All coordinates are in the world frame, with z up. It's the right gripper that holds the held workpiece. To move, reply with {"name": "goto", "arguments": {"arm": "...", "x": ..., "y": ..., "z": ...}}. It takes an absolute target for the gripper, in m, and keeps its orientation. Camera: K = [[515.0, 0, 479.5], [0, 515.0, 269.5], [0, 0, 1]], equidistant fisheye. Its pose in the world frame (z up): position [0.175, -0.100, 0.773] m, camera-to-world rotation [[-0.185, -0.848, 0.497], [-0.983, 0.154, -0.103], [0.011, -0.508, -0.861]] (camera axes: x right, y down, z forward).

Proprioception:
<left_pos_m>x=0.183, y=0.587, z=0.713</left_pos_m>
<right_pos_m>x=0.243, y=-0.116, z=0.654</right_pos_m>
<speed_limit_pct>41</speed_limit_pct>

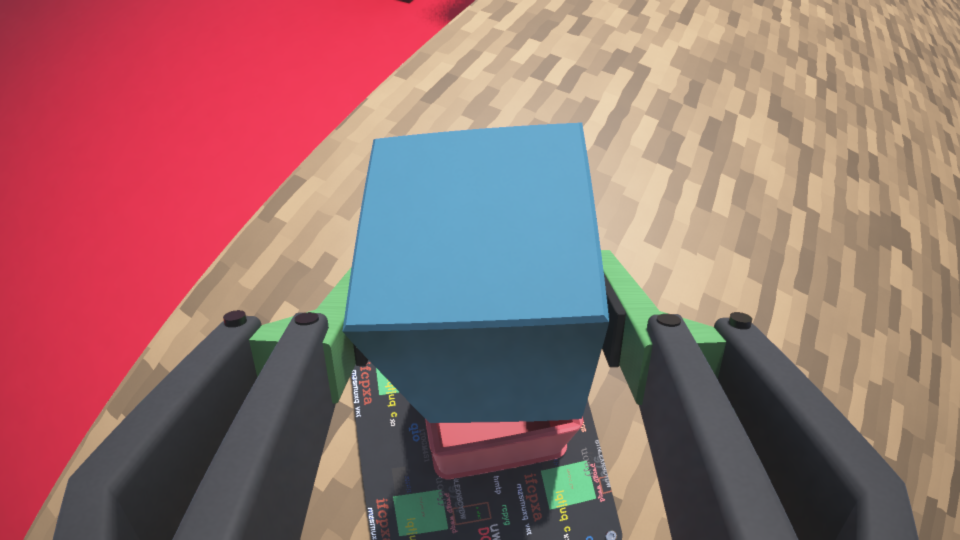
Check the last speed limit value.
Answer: 41%

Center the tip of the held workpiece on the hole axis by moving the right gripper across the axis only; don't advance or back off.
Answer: {"name": "goto", "arguments": {"arm": "right", "x": 0.244, "y": -0.114, "z": 0.654}}
